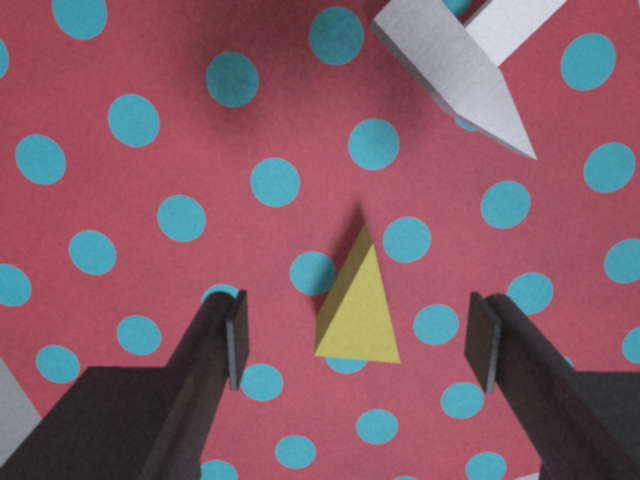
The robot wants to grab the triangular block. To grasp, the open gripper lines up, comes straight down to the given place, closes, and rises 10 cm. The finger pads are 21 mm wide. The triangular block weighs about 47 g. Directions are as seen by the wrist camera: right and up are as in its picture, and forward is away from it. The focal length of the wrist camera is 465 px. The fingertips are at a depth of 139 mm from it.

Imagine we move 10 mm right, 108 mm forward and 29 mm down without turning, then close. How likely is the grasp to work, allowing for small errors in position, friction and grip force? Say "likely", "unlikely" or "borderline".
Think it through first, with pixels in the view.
Open fingertips: (298, 340) and (421, 342)
Their height above the table: 24 mm
Way in: clear.
The fingers overlap it by 16 mm from their tips.
Width at the pads: 42 mm
Once gripped, the pads press on it head-on.
Weight: about 47 g
Center of mass: (359, 305), 17 mm horizontally from the middle of where it's gripped
The pads can hold that.
Answer: likely

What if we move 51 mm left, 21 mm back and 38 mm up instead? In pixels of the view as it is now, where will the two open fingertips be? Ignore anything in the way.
(34, 184) and (291, 186)

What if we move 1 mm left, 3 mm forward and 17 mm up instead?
(248, 264) and (461, 266)

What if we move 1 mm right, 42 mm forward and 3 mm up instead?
(267, 293) and (434, 295)

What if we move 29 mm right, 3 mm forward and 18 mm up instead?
(346, 261) and (560, 263)

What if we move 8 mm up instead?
(248, 295) and (466, 297)

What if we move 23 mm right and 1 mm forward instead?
(326, 320) and (543, 322)
